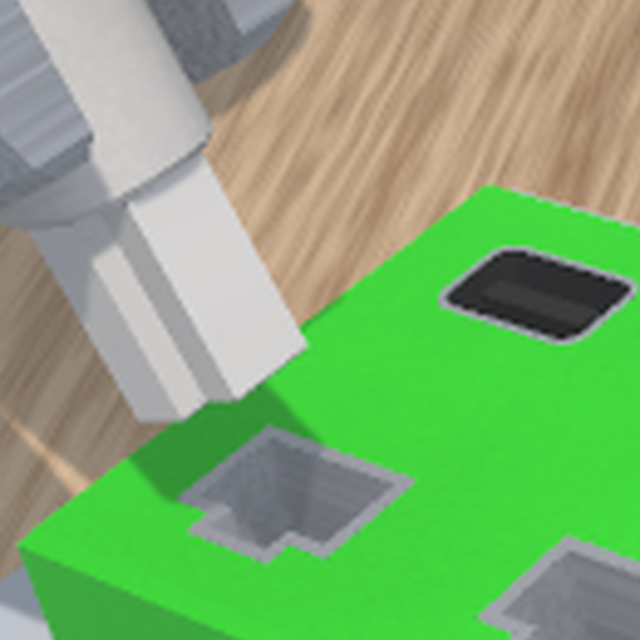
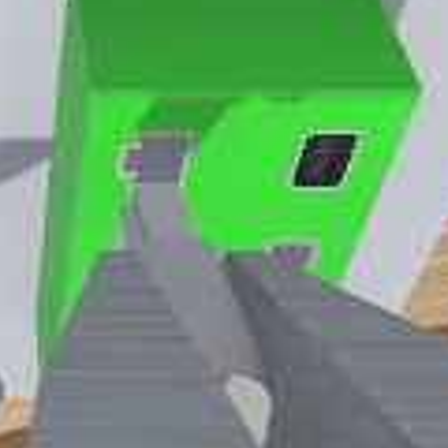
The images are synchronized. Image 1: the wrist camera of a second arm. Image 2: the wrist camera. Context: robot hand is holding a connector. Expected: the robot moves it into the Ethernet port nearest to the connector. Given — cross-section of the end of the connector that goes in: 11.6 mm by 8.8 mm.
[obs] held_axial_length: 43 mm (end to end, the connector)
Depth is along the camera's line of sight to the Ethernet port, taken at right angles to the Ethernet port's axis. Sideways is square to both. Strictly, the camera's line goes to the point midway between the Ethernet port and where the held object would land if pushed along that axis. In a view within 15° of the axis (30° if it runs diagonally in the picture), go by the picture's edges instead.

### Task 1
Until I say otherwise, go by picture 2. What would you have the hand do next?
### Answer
Tilt the connector's tail end 5° to the left and 19° away from the viewer, pivoting on its tip. Move the connector 3 mm to the right and 1 mm away from the viewer. Then guide it straight in.
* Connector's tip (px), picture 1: (222, 378)
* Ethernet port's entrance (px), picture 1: (296, 490)
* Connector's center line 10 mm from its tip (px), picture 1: (149, 248)
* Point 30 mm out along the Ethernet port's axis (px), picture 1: (184, 120)
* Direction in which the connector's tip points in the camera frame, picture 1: [0.38, 0.85, 0.38]
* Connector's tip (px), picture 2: (152, 218)
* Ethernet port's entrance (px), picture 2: (160, 161)
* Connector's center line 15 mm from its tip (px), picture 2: (171, 276)
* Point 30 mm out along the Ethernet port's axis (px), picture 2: (192, 323)
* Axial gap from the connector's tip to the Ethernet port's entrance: 12 mm
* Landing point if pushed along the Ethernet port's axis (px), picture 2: (142, 160)
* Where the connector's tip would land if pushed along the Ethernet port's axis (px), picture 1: (265, 514)
